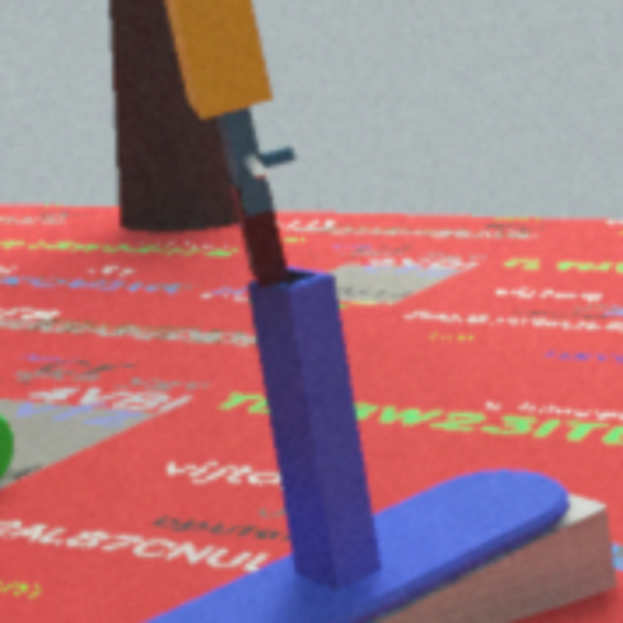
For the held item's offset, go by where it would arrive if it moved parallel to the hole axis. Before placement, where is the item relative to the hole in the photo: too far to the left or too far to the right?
It's too far to the left.
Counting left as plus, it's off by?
2.5 mm
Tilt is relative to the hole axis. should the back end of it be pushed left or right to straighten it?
right
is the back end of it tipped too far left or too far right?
left
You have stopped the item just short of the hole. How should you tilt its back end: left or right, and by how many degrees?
Right, 3.0°
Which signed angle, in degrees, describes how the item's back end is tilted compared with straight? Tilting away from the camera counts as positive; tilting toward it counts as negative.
-7.2°
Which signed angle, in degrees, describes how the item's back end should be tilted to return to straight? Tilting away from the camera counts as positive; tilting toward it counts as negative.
+7.2°
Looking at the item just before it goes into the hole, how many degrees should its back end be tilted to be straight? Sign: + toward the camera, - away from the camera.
-7.2°
